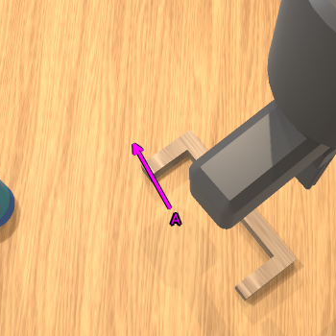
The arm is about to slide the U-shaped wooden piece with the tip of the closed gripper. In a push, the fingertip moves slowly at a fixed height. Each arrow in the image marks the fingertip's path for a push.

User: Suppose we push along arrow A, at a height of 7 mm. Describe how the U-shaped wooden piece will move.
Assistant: It slides, and turns clockwise by about 15° (seen from above).
